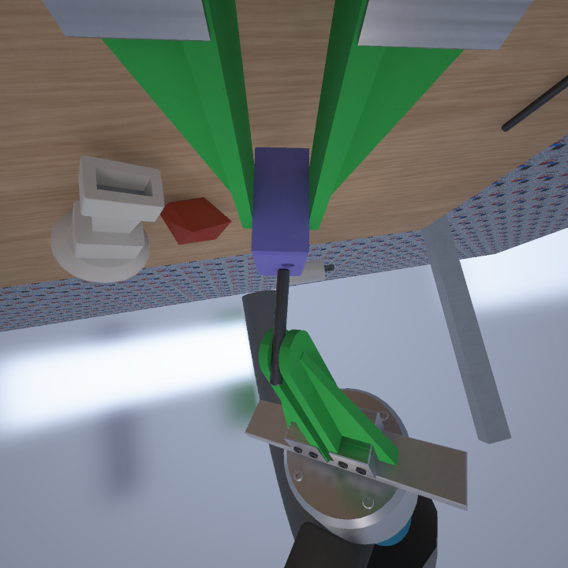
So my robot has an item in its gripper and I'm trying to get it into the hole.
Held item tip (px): (283, 269)
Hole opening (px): (287, 265)
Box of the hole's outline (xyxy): [281, 263, 294, 266]
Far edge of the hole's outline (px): (287, 266)
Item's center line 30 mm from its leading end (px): (277, 360)
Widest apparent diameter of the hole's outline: 14 px
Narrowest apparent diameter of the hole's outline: 3 px
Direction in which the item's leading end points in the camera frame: [0.07, -0.99, 0.10]
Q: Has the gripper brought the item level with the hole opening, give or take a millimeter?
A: Yes
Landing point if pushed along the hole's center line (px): (283, 267)
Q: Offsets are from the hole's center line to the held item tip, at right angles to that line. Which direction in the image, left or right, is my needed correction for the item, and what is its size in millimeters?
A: Right, 1.3 mm
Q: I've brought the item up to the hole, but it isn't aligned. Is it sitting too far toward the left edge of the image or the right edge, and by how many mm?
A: The left edge, 1.3 mm
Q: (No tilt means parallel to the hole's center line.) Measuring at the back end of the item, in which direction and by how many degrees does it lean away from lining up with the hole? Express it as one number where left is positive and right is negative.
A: +3°
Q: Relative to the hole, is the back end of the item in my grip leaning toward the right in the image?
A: No
